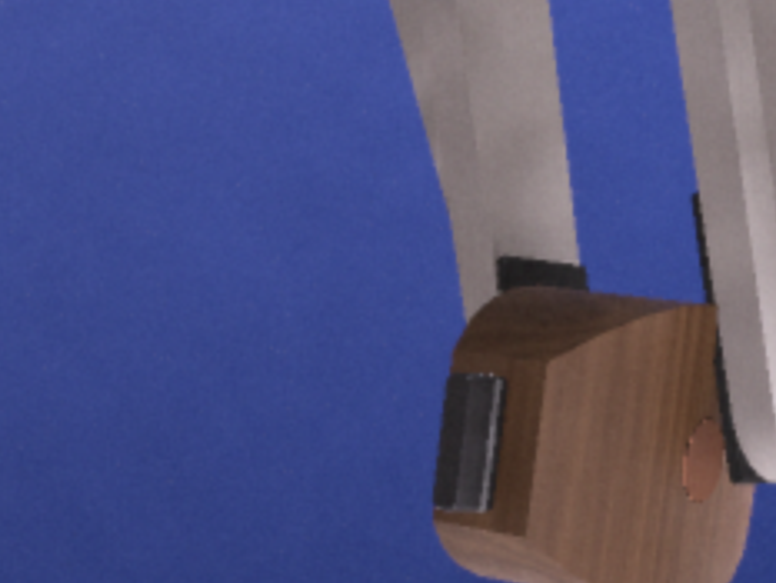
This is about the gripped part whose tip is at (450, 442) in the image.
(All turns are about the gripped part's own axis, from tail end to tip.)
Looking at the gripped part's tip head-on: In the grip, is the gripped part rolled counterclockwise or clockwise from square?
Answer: clockwise
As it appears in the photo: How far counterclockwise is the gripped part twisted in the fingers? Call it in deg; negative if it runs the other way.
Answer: -18
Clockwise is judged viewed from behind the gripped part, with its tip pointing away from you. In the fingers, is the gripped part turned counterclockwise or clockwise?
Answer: counterclockwise
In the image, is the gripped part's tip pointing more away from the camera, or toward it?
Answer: toward
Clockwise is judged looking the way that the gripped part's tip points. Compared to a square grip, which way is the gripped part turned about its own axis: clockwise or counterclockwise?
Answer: counterclockwise
